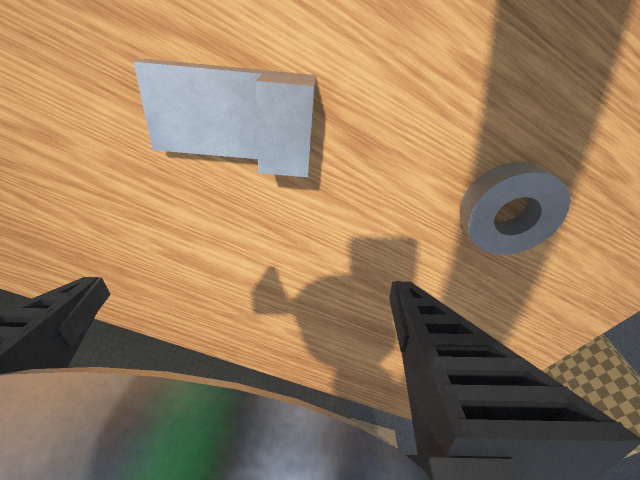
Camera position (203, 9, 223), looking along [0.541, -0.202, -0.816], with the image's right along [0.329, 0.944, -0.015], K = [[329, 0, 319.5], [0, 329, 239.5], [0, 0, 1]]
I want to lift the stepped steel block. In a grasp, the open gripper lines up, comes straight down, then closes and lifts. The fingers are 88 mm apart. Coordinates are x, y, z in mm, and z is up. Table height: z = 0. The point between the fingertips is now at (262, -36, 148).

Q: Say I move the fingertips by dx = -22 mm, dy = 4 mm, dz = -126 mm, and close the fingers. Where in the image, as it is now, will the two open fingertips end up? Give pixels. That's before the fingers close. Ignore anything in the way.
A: (203, 108) and (354, 109)

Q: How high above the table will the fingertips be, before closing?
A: 22 mm

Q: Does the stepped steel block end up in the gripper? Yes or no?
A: Yes
